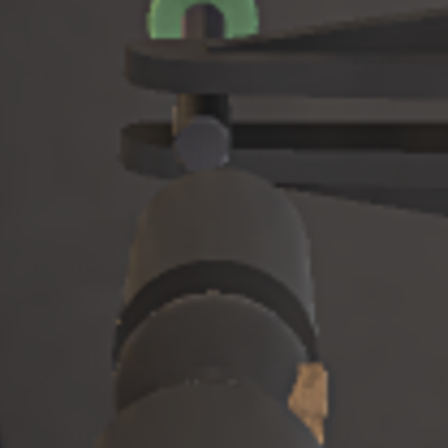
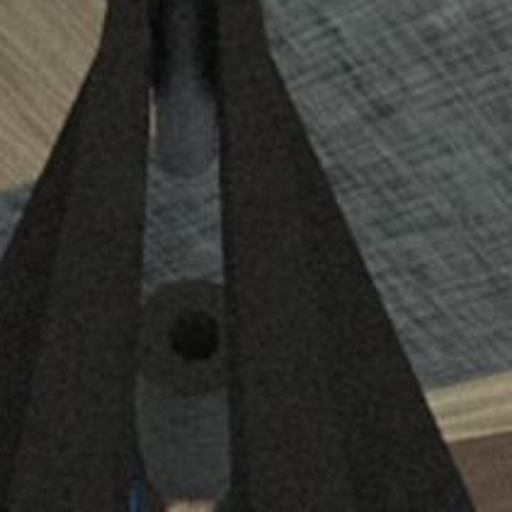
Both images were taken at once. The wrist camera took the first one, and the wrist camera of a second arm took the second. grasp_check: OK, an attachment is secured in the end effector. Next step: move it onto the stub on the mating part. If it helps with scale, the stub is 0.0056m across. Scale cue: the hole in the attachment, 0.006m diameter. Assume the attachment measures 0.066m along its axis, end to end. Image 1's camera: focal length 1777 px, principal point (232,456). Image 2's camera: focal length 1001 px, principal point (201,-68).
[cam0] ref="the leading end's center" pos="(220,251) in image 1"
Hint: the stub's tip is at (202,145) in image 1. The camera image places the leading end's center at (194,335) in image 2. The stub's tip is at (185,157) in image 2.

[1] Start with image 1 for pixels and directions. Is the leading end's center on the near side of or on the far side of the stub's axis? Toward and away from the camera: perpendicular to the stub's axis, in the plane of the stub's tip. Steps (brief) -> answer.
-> Image 1: leading end at (220,251), stub at (202,145)
Image 2: leading end at (194,335), stub at (185,157)
Let g be the gap along the axis, d the offset away from image 1's camera, and s the offset to the right in image 1
s ≈ 1.6 mm
In image 1 it looks 8.4 mm out along the axis: 0.26 g + 0.96 d - 0.02 s = 8.4
In image 2 it looks 19.3 mm out along the axis: 0.61 g + 0.07 d + 0.79 s = 19.3
Solving: g = 29.5 mm, d = 0.8 mm
=> Far side
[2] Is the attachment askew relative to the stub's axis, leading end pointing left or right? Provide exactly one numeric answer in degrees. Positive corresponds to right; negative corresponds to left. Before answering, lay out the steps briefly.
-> Leading end at (220,251)
30 mm back along its center line: (213,393)
If it were straight, that would be at (223,398)
The difference has a component of 10.3 px left
At about 15.36 px/mm, that's 10.3 / 15.36 = 0.7 mm
Its back end leans asin(0.7 / 30) = 1° that way, so its leading end points right
=> 1
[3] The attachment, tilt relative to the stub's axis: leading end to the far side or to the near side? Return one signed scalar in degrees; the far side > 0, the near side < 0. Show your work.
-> Leading end at (220,251)
30 mm back along its center line: (213,393)
If it were straight, that would be at (223,398)
The difference has a component of 5.0 px to the near side
At about 13.98 px/mm, that's 5.0 / 13.98 = 0.4 mm
Its back end leans asin(0.4 / 30) = 1° that way, so its leading end points to the far side
=> 1
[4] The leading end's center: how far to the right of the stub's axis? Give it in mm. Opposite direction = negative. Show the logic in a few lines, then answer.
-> Leading end at (220,251), stub at (202,145)
Gap along the axis ≈ 29.4 mm
Pushed straight on, it lands at (218,153)
Its miss has a component of 16.3 px right
Scale that way ≈ 10.5 px/mm
Offset = 16.3 / 10.5 = 1.6 mm
=> 1.6
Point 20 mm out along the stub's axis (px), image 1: (201,208)
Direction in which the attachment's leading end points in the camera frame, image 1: [0.01, -0.42, 0.91]
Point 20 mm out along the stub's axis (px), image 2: (187,275)
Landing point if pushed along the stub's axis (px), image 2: (192,171)
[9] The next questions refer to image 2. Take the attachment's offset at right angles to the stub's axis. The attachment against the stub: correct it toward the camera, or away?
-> away
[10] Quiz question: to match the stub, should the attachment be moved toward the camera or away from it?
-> Away from it
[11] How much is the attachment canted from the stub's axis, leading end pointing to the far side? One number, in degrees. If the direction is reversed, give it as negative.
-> -1
